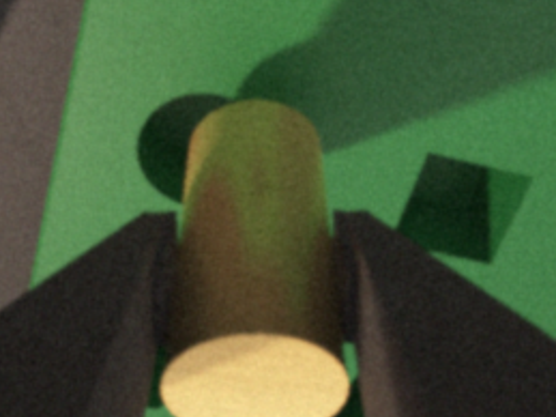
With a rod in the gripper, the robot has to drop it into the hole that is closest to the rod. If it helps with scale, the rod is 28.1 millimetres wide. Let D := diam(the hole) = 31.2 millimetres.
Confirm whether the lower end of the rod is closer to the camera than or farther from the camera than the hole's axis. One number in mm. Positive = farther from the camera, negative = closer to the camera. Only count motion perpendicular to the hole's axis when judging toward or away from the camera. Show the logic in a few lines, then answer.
Tip at (255, 151), hole at (204, 152)
Gap along the axis ≈ 9.4 mm
Pushed straight in, it lands at (255, 128)
Its miss has a component of 27.3 px closer to the camera
Scale that way ≈ 3.75 px/mm
Offset = 27.3 / 3.75 = 7.3 mm
Answer: -7.3
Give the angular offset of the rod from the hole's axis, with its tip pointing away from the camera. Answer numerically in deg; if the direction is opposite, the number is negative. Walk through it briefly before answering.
If it were straight, the rod would be seen about 33° from end-on
It's seen about 43° from end-on
Its tail end leans 43 - 33 = 10° farther from the camera, so its tip points closer to the camera
Answer: -10
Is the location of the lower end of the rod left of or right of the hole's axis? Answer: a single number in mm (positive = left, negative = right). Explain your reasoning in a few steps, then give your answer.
Tip at (255, 151), hole at (204, 152)
Gap along the axis ≈ 9.4 mm
Pushed straight in, it lands at (255, 128)
Its miss has a component of 49.6 px right
Scale that way ≈ 4.36 px/mm
Offset = 49.6 / 4.36 = 11.4 mm
Answer: -11.4
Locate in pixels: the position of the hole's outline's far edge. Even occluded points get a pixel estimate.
(201, 208)
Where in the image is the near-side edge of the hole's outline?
(207, 93)
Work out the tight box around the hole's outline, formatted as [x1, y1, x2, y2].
[136, 93, 271, 207]
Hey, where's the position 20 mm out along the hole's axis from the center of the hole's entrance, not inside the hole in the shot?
(197, 208)
